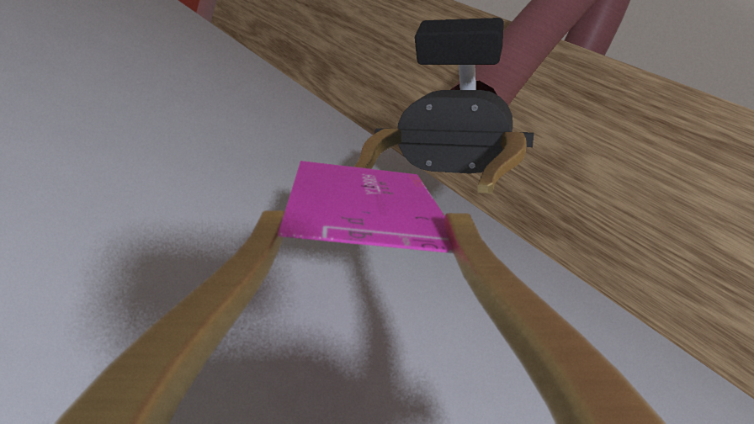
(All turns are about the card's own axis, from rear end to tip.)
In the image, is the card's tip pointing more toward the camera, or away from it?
away
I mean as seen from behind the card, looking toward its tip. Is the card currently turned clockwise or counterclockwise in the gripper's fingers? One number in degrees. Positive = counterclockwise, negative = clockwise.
-7
